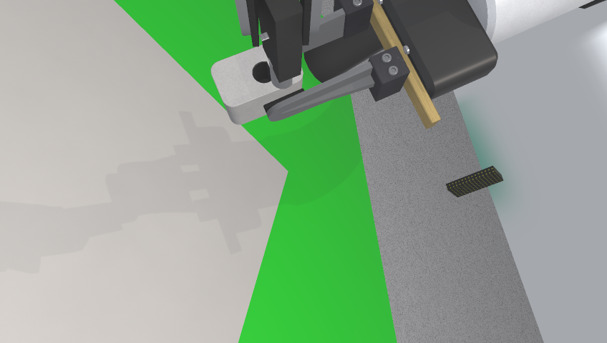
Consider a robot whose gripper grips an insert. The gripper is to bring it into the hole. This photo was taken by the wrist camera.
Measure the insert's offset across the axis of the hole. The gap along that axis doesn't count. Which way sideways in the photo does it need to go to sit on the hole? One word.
left
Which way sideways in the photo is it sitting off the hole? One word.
right
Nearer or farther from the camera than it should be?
nearer
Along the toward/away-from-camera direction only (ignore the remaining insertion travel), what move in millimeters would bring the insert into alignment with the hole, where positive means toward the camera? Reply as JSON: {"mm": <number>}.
{"mm": -11}
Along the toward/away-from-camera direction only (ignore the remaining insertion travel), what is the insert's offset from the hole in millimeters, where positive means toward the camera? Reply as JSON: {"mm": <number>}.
{"mm": 11}
